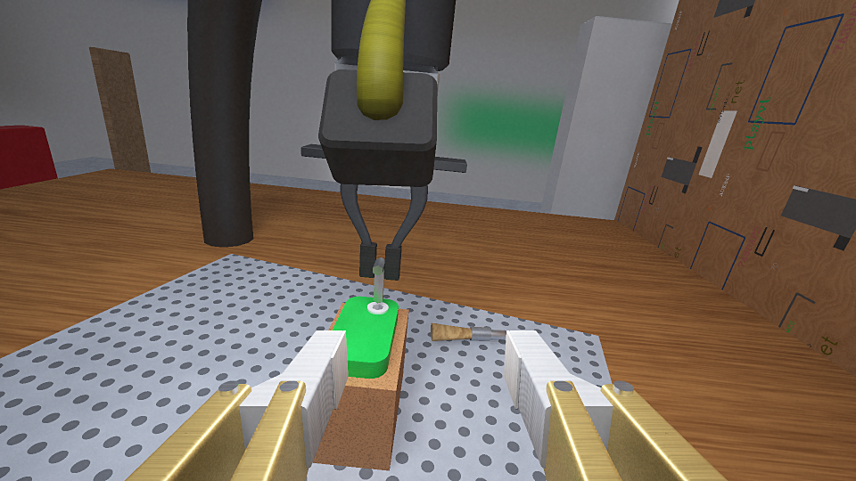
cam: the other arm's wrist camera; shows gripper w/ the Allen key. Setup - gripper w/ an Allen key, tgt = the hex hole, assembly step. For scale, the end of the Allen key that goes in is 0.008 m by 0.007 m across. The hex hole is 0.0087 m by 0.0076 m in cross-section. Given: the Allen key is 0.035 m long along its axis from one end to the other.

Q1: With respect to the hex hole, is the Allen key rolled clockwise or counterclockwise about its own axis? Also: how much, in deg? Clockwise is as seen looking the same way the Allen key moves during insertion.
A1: Can't tell exactly from this view: somewhere between 21 deg clockwise and 22 deg counterclockwise. A closer look or another angle would help.
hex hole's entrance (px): (377,306)
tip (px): (378,300)
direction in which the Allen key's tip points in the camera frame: [-0.09, 0.93, 0.36]
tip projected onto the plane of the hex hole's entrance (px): (377,306)
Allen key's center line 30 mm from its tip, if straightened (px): (380,265)
